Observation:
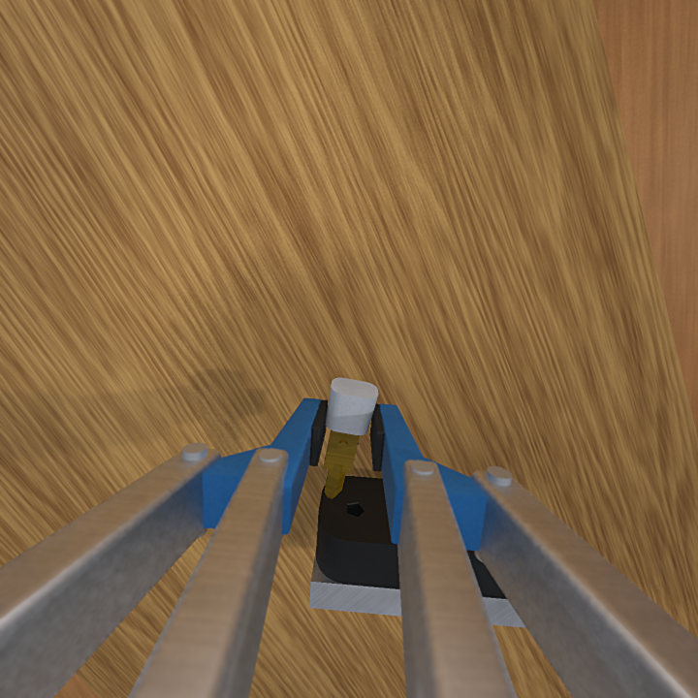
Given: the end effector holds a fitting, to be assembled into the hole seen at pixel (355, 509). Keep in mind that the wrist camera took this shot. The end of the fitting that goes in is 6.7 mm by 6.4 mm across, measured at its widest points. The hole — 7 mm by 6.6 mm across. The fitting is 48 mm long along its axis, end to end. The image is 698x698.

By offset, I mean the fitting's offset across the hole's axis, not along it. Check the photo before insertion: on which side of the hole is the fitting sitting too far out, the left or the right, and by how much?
The left, 10 mm

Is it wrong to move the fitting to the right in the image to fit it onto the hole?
No

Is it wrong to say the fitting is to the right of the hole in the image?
Yes

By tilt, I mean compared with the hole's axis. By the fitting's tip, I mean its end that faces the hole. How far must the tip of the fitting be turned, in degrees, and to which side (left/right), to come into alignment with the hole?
7 degrees, right

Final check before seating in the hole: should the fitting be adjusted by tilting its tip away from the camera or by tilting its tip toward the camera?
It should be adjusted by tilting its tip 8° toward the camera.

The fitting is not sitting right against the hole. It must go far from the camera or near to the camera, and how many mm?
Far from the camera, by 2 mm.
